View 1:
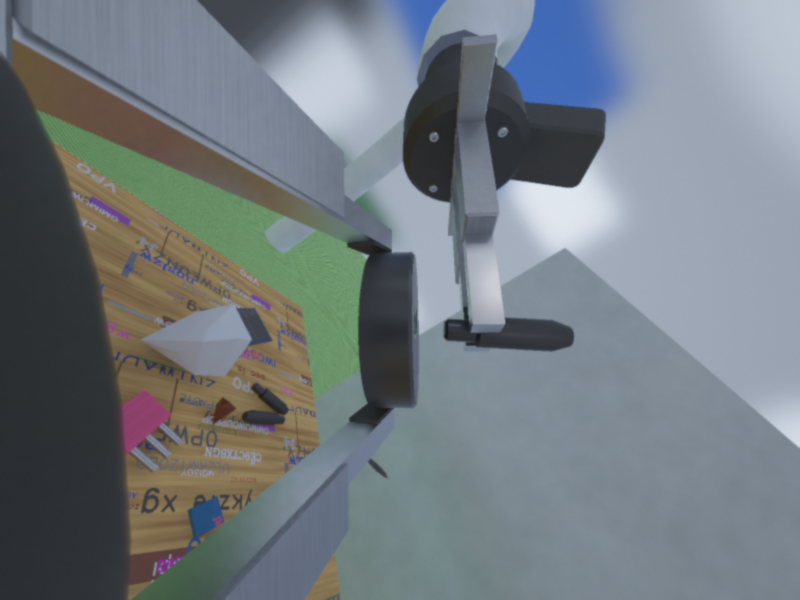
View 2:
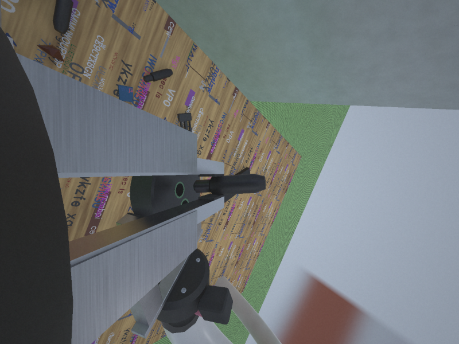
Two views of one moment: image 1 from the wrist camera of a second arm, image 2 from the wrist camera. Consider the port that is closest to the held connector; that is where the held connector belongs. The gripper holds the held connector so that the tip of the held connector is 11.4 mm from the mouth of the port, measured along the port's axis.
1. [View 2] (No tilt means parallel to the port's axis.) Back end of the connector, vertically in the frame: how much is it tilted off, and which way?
4°, up

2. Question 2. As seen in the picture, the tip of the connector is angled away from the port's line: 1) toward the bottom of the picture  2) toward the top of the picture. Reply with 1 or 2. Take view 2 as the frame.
1

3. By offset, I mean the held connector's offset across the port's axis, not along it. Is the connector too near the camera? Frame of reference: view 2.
No
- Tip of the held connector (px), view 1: (443, 329)
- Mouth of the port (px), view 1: (416, 320)
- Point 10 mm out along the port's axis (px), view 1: (440, 320)
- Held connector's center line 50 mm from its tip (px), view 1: (566, 336)
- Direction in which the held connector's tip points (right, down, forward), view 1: [-1.00, -0.05, 0.05]
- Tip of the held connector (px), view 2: (195, 186)
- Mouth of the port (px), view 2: (179, 189)
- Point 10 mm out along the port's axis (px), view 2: (191, 190)
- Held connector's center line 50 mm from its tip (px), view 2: (263, 182)
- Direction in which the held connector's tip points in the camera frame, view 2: [-0.96, 0.07, 0.26]
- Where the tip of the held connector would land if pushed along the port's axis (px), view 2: (182, 186)
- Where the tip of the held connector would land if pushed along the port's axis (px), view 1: (416, 329)
